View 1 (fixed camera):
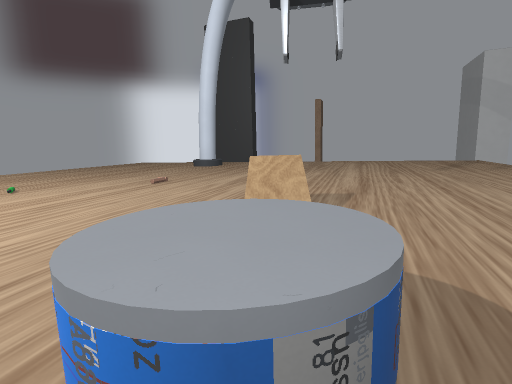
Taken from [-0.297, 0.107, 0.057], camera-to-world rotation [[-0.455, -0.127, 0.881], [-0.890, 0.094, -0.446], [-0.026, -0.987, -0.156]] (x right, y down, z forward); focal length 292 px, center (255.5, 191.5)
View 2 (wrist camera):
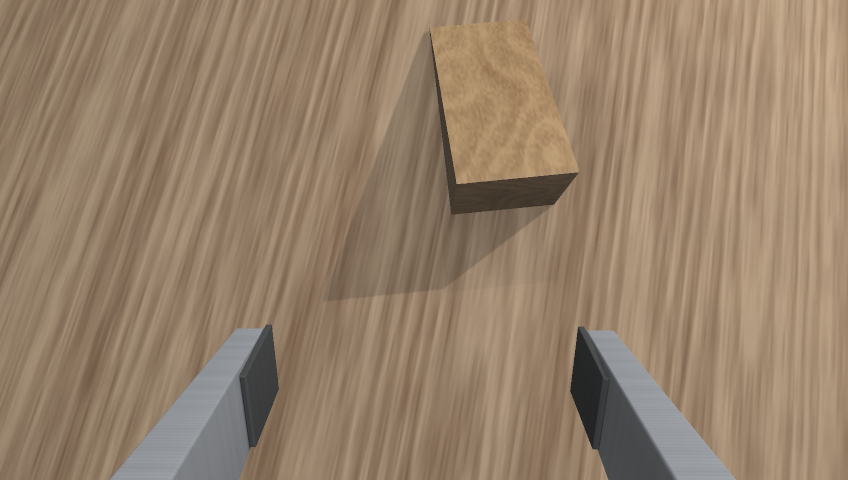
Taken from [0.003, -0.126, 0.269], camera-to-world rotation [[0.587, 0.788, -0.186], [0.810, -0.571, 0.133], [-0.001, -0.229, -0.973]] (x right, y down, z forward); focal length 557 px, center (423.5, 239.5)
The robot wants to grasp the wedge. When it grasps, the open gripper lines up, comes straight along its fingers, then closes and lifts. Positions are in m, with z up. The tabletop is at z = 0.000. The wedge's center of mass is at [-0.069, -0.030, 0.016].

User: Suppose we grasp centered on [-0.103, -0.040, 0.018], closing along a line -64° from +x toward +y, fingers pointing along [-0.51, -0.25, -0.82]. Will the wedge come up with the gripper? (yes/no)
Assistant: no
